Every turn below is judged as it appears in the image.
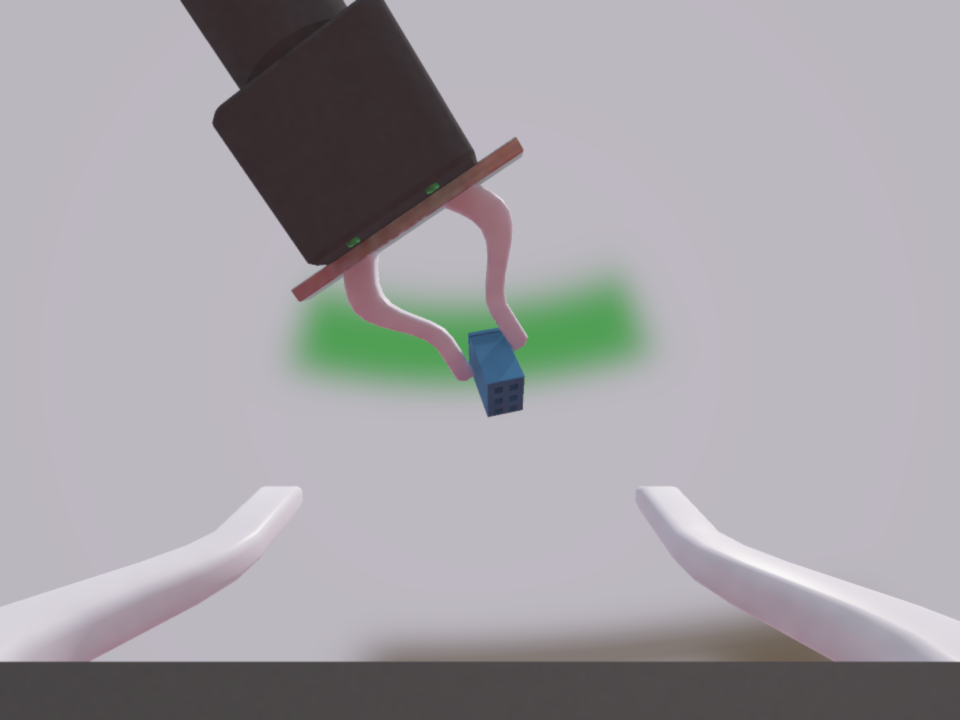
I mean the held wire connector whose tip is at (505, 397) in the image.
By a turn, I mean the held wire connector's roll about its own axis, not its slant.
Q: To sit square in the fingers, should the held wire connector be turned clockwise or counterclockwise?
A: Counterclockwise
